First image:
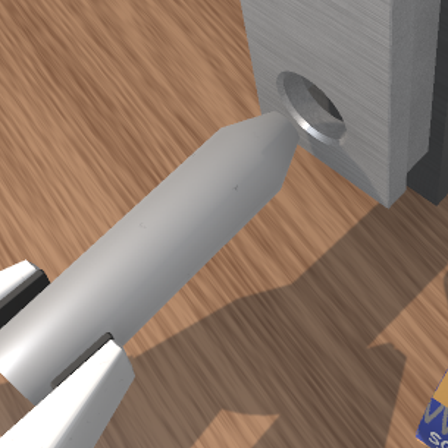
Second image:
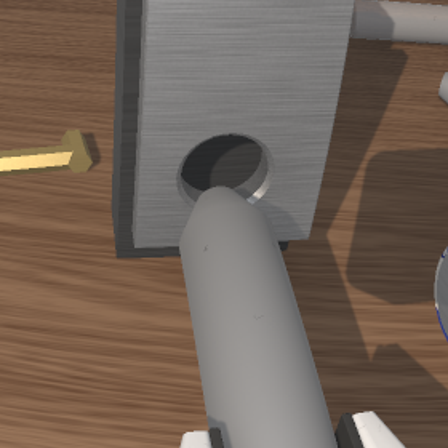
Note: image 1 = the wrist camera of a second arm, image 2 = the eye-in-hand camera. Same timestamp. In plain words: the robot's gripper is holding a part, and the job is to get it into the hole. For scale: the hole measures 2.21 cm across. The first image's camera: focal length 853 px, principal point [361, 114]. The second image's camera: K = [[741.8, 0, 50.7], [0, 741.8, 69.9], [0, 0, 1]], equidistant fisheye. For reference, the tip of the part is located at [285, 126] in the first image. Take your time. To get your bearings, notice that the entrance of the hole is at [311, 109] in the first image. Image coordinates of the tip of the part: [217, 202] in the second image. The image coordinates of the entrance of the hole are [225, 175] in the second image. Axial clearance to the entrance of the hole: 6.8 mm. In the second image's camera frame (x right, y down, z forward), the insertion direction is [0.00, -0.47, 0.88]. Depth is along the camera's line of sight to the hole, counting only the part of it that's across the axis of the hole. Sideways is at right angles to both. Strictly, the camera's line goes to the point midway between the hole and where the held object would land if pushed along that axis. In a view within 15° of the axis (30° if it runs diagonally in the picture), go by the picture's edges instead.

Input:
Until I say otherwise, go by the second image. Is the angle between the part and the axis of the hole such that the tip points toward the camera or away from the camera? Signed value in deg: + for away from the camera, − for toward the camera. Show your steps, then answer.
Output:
If it were straight, the part would be seen about 40° from end-on
It's seen about 43° from end-on
Its back end leans 43 - 40 = 3° away from the camera, so its tip points toward the camera
Answer: -3

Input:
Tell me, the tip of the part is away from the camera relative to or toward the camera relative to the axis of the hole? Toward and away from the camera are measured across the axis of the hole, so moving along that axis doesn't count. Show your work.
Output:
The second image: tip at [217, 202], hole at [225, 175]
The first image: tip at [285, 126], hole at [311, 109]
Let g be the gap along the axis, d the offset away from the second image's camera, and s the offset to the right in the second image
s ≈ -3.9 mm
In the second image it looks 5.5 mm out along the axis: 0.62 g + 0.79 d + 0.01 s = 5.5
In the first image it looks 7.9 mm out along the axis: 0.91 g + 0.27 d - 0.31 s = 7.9
Solving: g = 6.9 mm, d = 1.6 mm
Answer: Away

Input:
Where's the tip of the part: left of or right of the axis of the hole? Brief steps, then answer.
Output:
Tip at [217, 202], hole at [225, 175]
Gap along the axis ≈ 6.8 mm
Pushed straight in, it lands at [212, 185]
Its miss has a component of 15.9 px left
Scale that way ≈ 4.07 px/mm
Offset = 15.9 / 4.07 = 3.9 mm
Answer: Left

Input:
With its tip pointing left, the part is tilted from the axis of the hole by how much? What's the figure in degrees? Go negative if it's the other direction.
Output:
-2
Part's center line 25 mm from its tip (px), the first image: [215, 192]
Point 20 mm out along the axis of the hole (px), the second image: [242, 227]
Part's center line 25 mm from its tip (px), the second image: [236, 279]
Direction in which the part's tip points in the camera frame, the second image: [0.01, -0.52, 0.85]
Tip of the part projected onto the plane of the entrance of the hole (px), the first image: [303, 110]

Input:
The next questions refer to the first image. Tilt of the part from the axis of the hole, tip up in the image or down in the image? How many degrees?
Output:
1° up

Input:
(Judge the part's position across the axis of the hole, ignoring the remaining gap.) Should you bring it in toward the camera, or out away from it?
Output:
In toward the camera
